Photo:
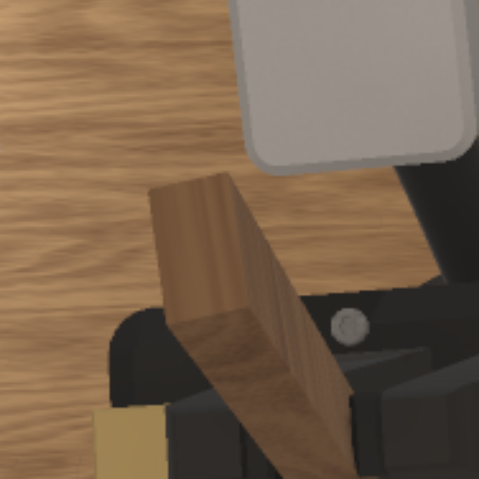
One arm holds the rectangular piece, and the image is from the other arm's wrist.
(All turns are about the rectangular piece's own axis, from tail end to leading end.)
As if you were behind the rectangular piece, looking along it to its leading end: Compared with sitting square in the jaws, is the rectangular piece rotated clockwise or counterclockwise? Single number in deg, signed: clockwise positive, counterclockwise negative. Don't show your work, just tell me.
9

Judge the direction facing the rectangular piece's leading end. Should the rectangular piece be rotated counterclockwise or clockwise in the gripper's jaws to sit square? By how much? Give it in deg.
9 deg clockwise
